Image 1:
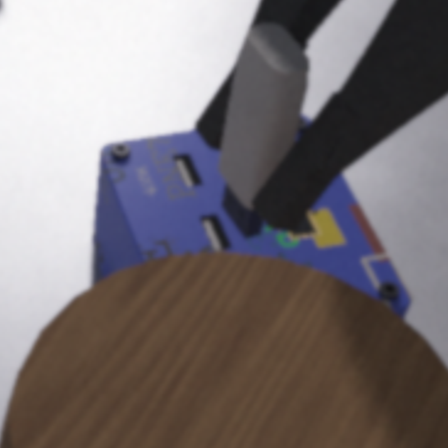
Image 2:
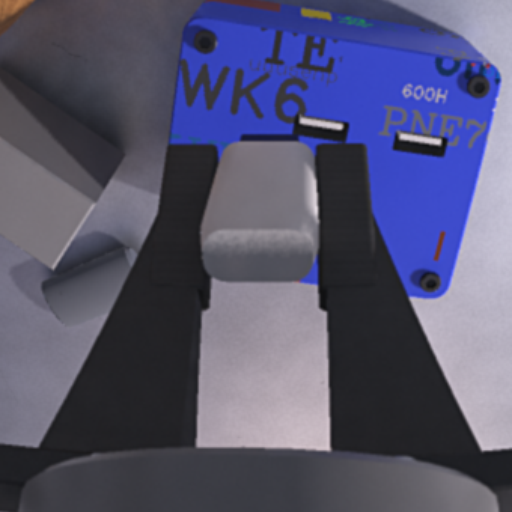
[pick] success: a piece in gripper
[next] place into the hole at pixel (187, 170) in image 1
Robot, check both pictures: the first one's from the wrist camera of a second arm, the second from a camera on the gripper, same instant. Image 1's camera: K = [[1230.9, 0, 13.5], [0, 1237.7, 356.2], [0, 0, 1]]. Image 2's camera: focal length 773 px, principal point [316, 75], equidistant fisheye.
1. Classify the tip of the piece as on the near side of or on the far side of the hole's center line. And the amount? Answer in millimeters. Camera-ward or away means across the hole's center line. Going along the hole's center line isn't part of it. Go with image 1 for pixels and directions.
near side, 30 mm

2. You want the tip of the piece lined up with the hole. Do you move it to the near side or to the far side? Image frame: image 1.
far side

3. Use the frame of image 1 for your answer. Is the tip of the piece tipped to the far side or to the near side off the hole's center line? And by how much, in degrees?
0°

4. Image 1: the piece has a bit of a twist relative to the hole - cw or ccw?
ccw

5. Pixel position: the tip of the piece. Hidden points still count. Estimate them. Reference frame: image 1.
[240, 220]

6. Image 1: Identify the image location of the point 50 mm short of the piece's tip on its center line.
[277, 49]

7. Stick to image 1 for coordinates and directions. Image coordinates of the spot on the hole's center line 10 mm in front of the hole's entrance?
[192, 141]

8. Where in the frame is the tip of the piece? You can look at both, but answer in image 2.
[270, 144]

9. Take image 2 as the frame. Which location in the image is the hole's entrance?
[420, 144]

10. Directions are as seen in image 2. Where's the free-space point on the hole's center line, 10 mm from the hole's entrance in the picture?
[427, 159]

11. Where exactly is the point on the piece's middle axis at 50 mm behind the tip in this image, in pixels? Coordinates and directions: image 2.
[257, 254]

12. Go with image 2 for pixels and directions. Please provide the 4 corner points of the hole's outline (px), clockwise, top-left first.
[396, 129], [448, 137], [444, 158], [391, 150]

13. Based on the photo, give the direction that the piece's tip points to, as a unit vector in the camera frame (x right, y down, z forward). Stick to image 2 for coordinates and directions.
[-0.02, -0.24, 0.97]

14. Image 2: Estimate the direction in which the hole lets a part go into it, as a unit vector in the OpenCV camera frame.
[-0.02, -0.24, 0.97]

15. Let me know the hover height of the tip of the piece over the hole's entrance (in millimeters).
15 mm

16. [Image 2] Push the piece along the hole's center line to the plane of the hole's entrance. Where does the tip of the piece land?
[272, 122]

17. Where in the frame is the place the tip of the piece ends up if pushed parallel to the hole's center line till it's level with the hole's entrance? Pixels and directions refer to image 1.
[231, 263]

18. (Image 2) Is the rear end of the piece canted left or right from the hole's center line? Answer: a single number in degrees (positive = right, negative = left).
0

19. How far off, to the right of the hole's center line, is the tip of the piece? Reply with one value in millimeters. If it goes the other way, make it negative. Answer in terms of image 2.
-32

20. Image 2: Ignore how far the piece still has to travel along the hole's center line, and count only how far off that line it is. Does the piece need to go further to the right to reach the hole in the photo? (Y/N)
Y
